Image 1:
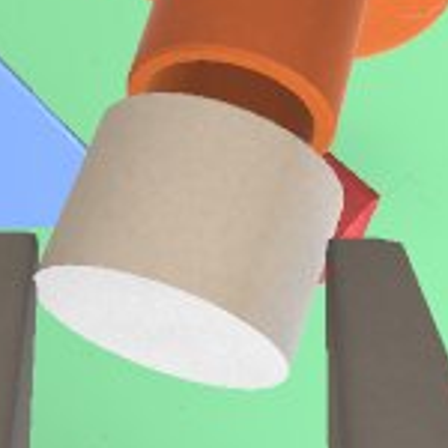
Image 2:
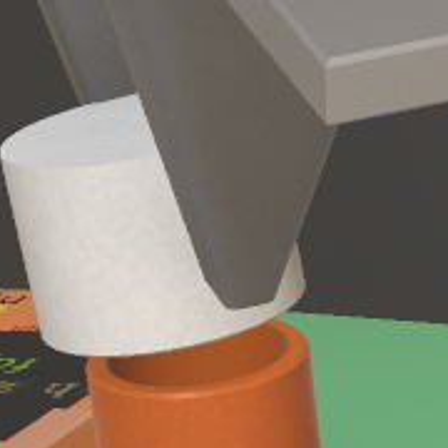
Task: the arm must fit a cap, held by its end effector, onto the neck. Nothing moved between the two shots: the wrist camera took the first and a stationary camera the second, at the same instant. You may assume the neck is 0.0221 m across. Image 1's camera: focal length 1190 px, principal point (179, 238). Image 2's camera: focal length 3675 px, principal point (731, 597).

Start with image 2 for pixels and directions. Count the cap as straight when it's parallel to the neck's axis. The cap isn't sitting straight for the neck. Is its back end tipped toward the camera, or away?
Away

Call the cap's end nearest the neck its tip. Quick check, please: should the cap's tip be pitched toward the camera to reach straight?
No

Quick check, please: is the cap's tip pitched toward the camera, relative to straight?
Yes

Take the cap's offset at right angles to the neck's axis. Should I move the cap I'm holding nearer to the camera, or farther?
I should move it farther.

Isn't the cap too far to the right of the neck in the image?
No

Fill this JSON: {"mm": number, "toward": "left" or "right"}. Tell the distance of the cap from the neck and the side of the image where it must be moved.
{"mm": 1.7, "toward": "right"}

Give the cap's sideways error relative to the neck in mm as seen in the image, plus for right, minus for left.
-1.7 mm

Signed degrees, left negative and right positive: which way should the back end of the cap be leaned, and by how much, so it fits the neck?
+4°

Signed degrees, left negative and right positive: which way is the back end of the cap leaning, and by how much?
-4°
